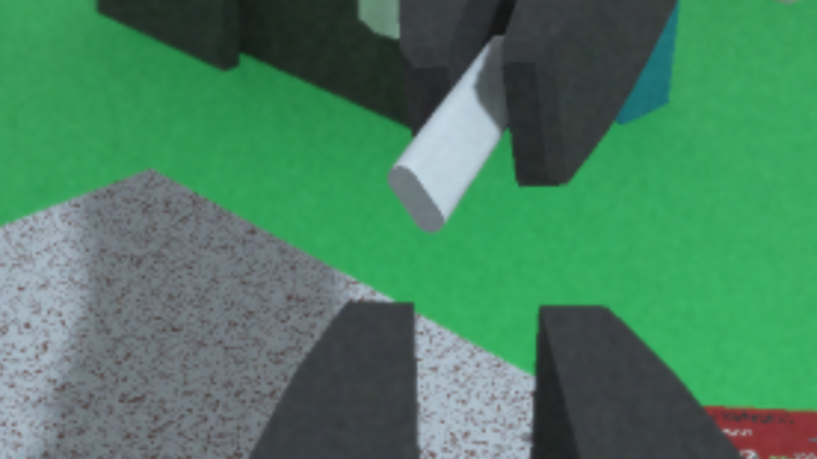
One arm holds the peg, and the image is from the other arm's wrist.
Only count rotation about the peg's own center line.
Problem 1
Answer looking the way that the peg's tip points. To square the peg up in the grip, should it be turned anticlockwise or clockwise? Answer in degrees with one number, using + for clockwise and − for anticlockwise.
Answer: -28
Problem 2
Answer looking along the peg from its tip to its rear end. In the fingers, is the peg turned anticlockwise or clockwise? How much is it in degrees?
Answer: anticlockwise, 28°
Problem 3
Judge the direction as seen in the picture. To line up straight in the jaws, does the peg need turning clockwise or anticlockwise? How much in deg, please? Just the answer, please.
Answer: clockwise, 28°
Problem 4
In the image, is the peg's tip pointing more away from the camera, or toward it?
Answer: toward
